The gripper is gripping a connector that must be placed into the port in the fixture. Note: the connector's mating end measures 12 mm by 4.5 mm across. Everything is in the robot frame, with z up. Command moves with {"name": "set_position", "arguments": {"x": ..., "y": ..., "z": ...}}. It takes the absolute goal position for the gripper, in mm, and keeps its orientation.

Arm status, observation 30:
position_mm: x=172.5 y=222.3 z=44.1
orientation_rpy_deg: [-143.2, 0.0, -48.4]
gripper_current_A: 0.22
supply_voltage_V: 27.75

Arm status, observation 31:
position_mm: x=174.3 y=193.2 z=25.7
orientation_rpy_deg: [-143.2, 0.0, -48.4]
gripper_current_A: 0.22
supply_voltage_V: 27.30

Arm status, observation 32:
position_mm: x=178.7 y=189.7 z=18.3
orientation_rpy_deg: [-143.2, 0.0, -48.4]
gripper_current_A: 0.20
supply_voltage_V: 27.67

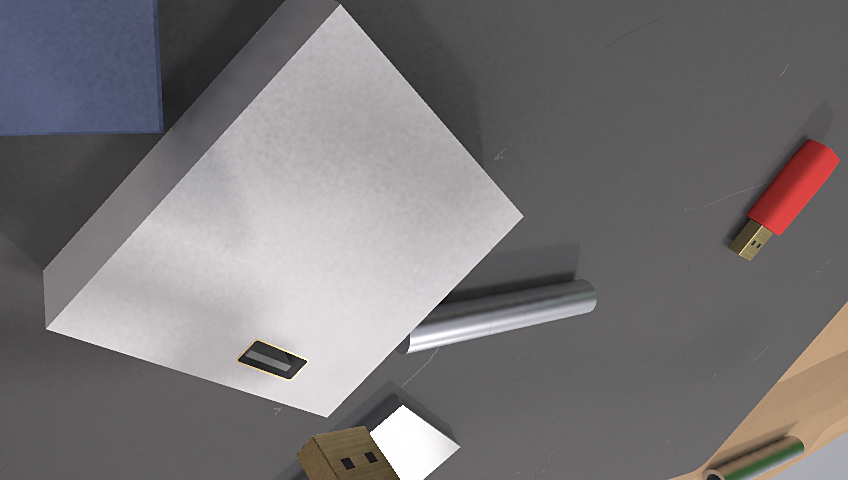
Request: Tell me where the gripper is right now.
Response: x=178.7 y=189.7 z=18.3
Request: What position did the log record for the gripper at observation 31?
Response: x=174.3 y=193.2 z=25.7
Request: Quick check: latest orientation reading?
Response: [-143.2, 0.0, -48.4]
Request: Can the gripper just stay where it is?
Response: {"name": "set_position", "arguments": {"x": 178.7, "y": 189.7, "z": 18.3}}
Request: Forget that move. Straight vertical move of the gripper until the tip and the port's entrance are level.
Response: {"name": "set_position", "arguments": {"x": 178.7, "y": 189.7, "z": -0.3}}
